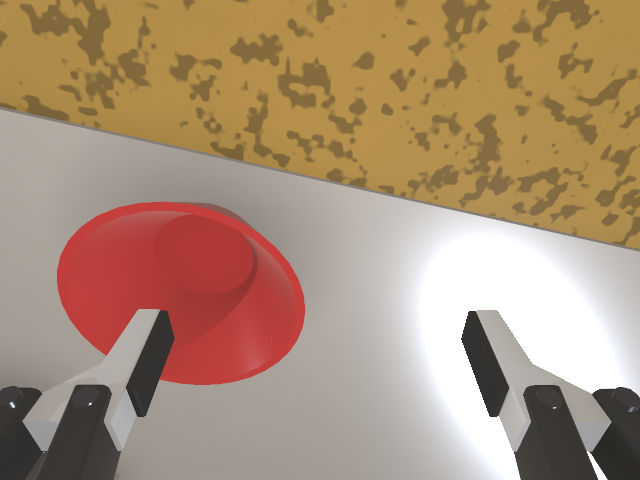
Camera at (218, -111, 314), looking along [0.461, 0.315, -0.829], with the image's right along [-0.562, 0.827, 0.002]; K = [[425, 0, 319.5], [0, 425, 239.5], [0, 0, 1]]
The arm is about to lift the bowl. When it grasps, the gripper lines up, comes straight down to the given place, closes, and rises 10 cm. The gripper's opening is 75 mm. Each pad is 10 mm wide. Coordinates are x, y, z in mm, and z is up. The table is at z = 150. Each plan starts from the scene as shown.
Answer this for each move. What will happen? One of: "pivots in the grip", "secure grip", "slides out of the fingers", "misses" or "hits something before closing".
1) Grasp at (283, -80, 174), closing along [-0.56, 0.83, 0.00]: hits something before closing
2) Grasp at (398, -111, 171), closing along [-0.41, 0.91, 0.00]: hits something before closing
